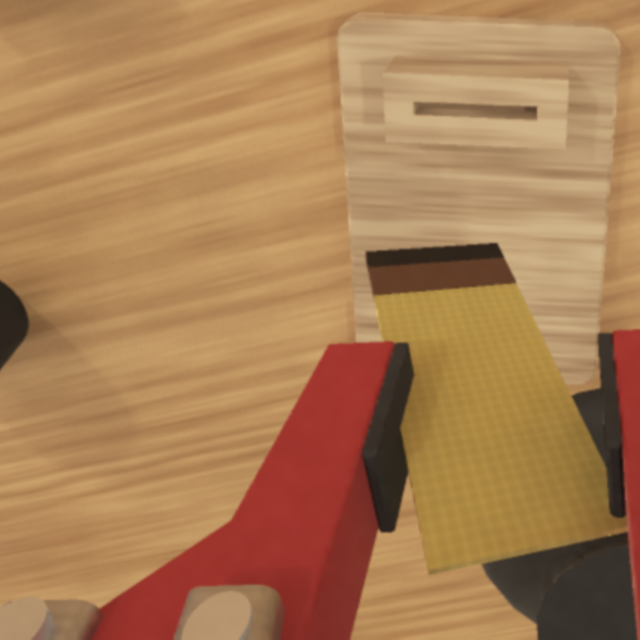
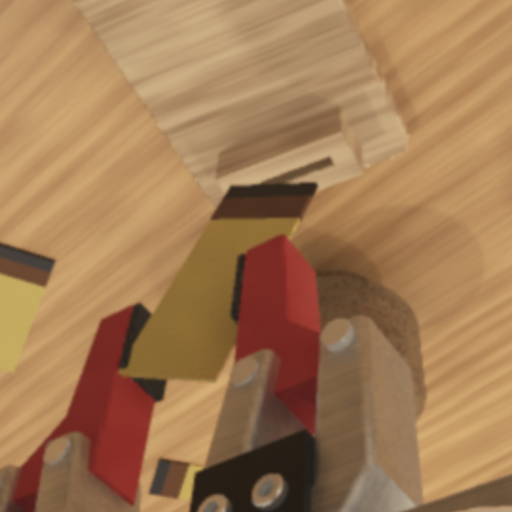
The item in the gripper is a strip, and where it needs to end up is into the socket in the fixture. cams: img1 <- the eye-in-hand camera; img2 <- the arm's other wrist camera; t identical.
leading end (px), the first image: (433, 249)
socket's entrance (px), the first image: (475, 111)
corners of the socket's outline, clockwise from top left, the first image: (413, 102), (537, 107), (536, 120), (414, 115)
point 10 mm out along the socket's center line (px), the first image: (468, 134)
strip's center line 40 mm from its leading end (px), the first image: (510, 475)
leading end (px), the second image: (273, 185)
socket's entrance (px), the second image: (289, 176)
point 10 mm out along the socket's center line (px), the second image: (288, 204)
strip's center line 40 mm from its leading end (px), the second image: (185, 340)
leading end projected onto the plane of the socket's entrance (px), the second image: (277, 124)
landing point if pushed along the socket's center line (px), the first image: (453, 184)
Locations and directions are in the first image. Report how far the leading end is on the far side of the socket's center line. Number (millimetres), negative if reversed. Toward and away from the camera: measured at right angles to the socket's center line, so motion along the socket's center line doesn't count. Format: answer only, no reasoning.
14.2
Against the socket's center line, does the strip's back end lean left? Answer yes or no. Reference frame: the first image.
no
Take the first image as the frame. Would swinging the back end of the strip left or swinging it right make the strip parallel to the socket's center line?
left
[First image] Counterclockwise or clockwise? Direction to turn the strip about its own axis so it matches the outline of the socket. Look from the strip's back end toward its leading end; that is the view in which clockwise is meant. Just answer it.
counterclockwise
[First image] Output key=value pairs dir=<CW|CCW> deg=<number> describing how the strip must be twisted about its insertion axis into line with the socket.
dir=CCW deg=6
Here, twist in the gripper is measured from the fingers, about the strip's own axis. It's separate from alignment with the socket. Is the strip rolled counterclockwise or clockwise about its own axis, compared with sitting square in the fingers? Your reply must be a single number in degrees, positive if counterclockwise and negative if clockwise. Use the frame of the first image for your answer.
-13
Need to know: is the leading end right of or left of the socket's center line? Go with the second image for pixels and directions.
left
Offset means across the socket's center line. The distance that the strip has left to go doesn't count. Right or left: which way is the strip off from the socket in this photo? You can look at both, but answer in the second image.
It's off to the left.
